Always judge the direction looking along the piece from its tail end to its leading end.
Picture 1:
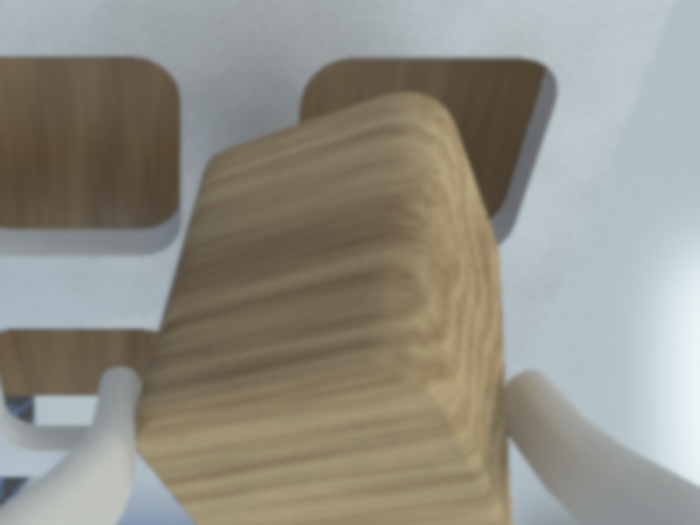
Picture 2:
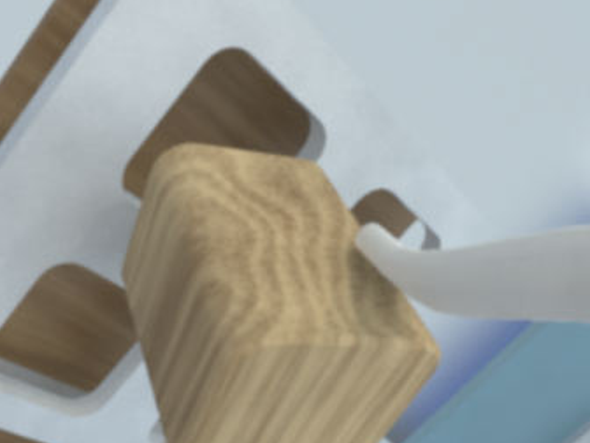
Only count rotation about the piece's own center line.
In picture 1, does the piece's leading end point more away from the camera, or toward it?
Away
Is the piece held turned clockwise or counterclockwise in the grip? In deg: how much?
27.8° counterclockwise
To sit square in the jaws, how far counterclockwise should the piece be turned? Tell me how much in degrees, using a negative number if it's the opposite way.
-27.8
